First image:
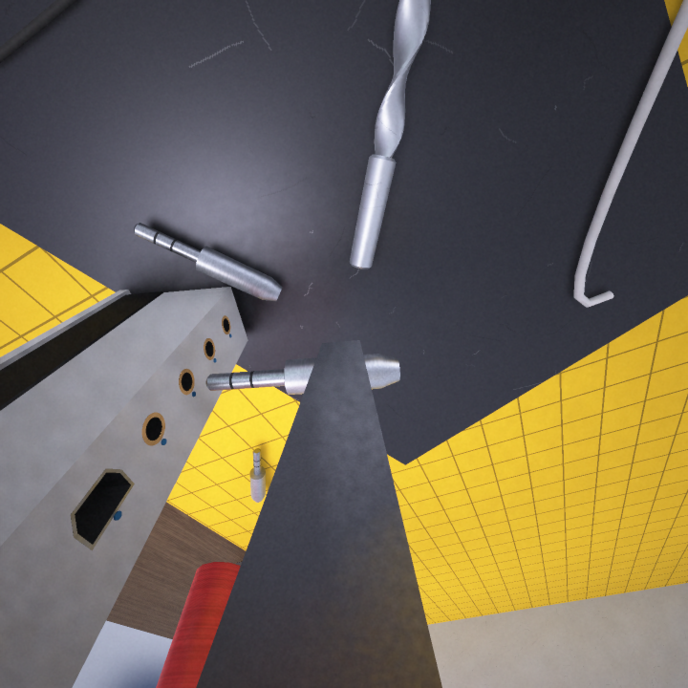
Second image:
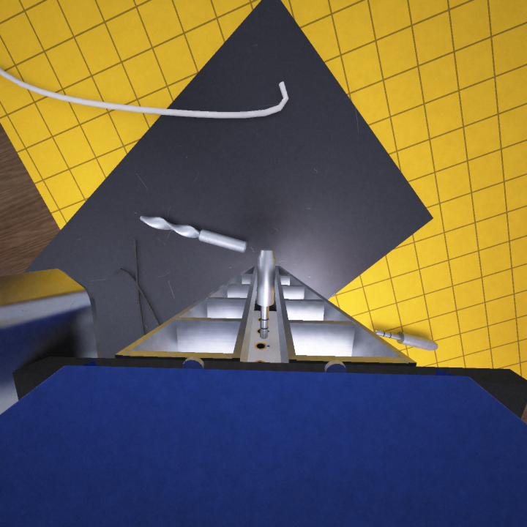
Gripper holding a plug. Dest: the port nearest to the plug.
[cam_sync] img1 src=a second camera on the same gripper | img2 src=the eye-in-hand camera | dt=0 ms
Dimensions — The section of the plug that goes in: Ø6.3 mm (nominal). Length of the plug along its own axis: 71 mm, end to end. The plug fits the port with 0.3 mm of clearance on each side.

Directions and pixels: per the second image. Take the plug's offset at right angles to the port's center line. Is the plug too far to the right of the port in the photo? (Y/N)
Y
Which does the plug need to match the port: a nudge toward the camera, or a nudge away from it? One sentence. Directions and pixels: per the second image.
It needs a nudge toward the camera.
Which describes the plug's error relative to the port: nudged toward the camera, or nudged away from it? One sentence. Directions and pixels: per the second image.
It's nudged away from the camera.
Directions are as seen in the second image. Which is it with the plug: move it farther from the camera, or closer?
Move it closer to the camera, 1.3 mm.
